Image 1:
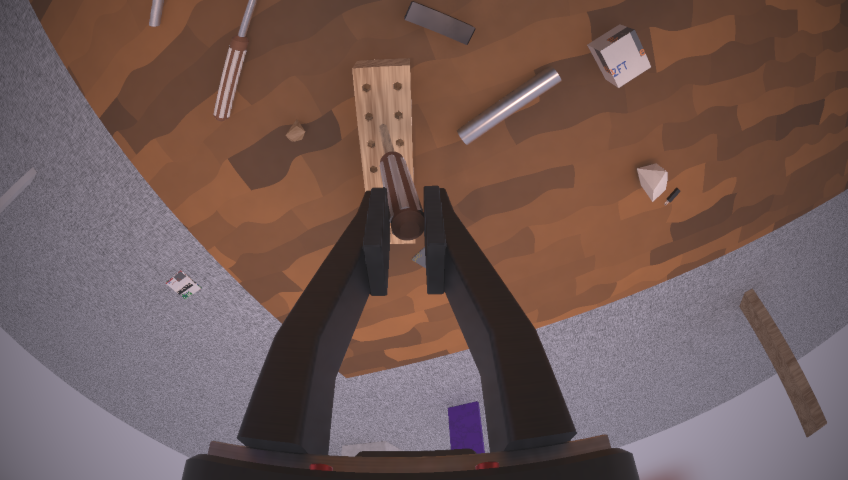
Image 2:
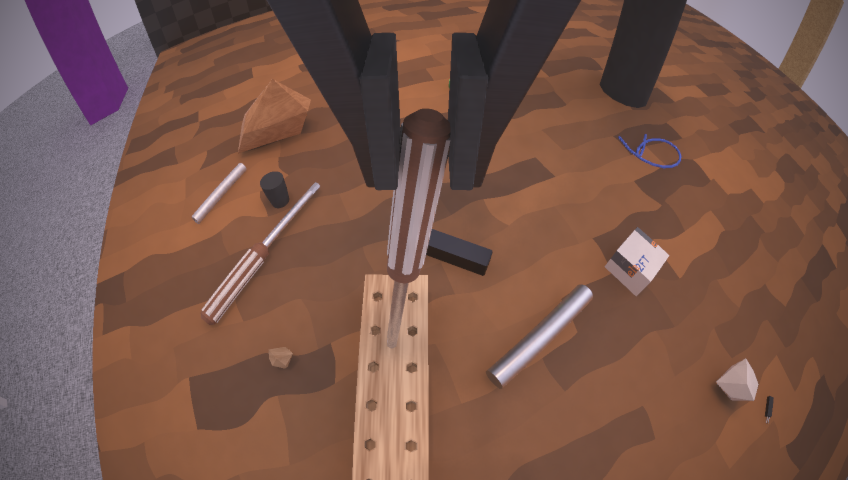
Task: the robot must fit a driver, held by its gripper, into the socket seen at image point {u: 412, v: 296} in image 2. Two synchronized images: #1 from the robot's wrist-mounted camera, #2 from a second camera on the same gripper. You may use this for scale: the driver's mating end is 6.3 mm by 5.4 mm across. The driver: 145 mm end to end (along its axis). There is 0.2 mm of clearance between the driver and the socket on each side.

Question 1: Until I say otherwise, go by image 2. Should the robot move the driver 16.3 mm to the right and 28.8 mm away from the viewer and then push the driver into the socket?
Not yet. Tilt the driver's tail end 9 deg to the left and 5 deg toward the viewer, pivoting on its tip. Then make that move, and push it straight in.
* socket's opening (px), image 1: (397, 86)
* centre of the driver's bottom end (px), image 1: (383, 127)
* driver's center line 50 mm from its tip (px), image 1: (388, 149)
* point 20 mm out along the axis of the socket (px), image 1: (396, 95)
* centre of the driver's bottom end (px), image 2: (391, 344)
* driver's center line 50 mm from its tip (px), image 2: (398, 299)
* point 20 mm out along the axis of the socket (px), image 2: (411, 281)
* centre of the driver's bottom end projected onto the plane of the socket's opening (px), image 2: (391, 344)
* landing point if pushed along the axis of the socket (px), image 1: (383, 127)
